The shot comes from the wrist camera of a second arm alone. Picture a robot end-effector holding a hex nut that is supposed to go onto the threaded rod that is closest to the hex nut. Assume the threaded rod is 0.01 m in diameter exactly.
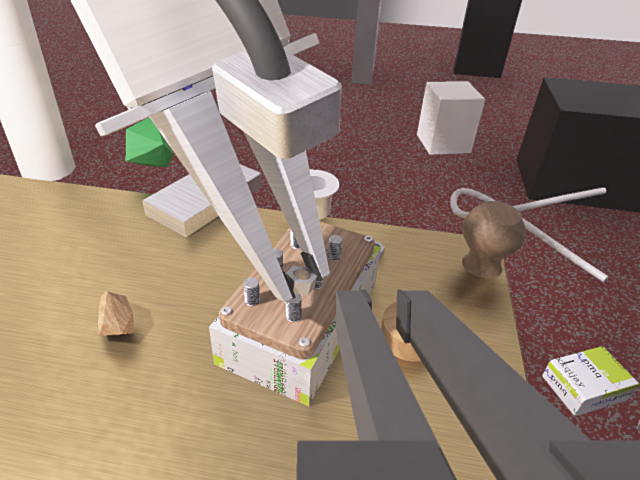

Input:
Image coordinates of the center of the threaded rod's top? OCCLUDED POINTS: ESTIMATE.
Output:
(293, 297)
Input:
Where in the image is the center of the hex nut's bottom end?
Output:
(299, 286)
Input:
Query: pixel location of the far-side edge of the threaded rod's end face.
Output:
(294, 292)
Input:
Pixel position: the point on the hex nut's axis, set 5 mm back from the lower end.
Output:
(300, 279)
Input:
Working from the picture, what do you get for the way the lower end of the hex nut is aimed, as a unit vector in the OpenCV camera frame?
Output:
[-0.20, 0.84, 0.50]
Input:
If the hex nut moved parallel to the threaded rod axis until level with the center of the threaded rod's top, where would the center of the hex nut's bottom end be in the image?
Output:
(298, 302)
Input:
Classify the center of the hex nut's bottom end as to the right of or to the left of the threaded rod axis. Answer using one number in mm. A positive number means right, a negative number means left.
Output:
2.9
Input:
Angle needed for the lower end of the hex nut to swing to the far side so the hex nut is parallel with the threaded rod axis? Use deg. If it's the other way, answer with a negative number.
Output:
8
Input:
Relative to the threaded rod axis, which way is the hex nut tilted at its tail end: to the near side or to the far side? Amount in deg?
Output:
far side, 8 degrees
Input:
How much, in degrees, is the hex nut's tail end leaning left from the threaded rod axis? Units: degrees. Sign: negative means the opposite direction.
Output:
-10
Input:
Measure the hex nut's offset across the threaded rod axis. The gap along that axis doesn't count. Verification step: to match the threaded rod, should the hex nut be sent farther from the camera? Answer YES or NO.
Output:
YES
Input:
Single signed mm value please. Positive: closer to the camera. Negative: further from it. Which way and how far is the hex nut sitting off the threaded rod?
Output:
3.8
